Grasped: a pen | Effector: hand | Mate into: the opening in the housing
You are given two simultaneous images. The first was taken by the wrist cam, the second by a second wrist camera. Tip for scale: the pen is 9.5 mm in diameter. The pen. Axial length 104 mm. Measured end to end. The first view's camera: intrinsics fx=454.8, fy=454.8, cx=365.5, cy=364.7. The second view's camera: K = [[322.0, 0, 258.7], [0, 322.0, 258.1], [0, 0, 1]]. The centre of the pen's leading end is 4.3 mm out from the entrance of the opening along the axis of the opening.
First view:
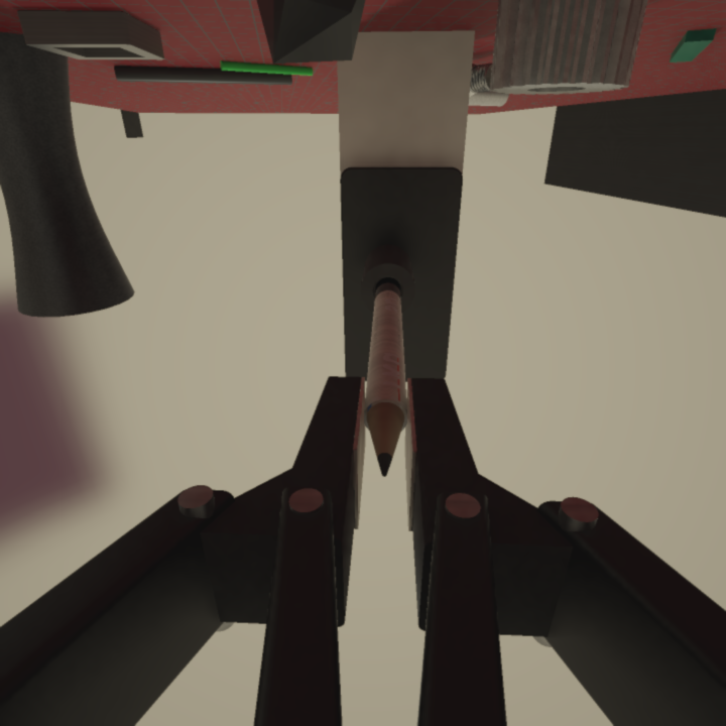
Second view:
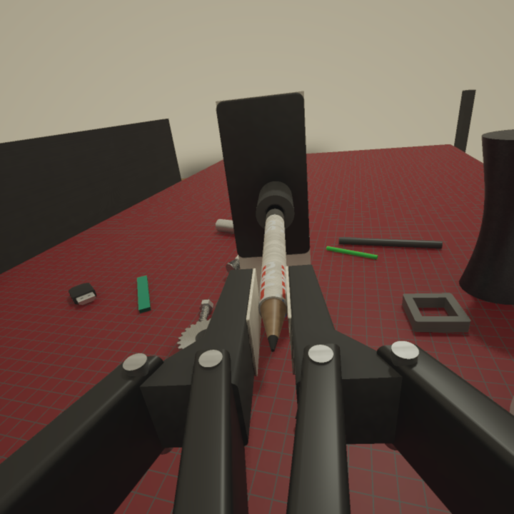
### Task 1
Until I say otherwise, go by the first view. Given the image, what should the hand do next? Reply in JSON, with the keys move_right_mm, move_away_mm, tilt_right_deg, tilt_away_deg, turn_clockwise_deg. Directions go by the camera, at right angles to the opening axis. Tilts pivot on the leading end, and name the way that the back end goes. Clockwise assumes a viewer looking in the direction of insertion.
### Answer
{"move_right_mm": 0.0, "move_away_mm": 0.0, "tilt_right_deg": 0, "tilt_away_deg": 0, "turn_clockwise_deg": 0}
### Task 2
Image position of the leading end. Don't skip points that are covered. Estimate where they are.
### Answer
(387, 294)
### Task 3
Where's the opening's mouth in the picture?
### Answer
(388, 290)
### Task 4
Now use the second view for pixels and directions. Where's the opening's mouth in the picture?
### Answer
(275, 214)
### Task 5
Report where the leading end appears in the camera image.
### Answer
(274, 216)
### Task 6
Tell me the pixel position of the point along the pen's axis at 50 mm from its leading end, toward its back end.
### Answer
(274, 257)
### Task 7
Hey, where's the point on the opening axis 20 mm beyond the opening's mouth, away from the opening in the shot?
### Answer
(274, 226)
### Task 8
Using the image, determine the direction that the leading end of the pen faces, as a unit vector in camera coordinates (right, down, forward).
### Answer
[0.05, -0.45, 0.89]
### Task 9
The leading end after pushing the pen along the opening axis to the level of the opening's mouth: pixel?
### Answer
(275, 214)
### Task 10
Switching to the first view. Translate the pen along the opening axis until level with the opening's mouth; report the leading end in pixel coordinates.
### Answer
(388, 290)
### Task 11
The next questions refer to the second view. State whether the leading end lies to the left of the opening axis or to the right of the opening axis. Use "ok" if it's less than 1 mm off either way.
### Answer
ok
